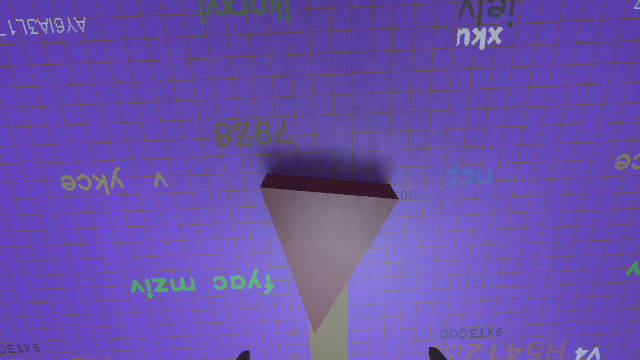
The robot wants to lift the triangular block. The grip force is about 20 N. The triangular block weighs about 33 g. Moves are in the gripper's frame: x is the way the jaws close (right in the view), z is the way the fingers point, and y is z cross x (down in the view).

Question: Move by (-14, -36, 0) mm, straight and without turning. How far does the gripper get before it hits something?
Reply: All the way
